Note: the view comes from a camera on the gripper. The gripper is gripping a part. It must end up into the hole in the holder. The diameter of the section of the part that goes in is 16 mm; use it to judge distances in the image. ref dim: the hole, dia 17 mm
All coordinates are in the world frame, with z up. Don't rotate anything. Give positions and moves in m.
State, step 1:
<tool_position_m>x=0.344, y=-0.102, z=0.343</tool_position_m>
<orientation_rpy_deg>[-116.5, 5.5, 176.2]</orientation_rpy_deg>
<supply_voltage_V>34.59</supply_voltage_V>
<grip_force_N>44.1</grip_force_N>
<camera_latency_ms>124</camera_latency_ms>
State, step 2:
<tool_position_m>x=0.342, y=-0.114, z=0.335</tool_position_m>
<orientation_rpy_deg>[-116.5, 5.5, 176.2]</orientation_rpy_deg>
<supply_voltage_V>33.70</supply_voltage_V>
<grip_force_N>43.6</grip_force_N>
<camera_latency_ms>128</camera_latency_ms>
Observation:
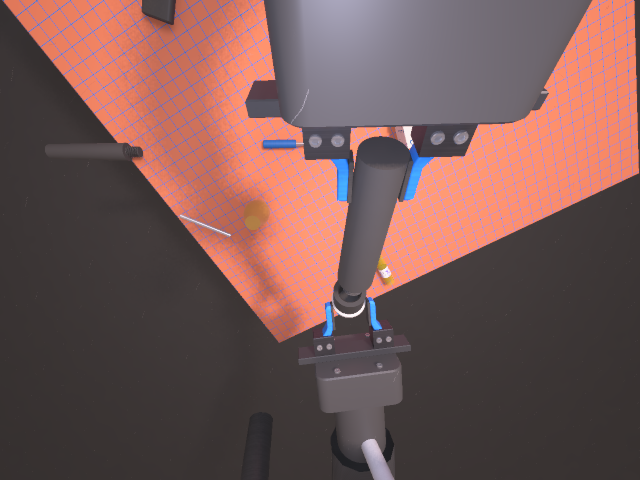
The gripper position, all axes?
x=0.342, y=-0.114, z=0.335

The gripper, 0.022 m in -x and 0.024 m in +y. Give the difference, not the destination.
x=-0.022, y=0.024, z=0.000

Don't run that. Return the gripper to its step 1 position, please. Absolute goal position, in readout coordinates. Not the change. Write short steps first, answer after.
Now at x=0.342, y=-0.114, z=0.335
Move by x=0.002, y=0.012, z=0.008
x: 0.342 + 0.002 = 0.344
y: -0.114 + 0.012 = -0.102
z: 0.335 + 0.008 = 0.343
So: x=0.344, y=-0.102, z=0.343
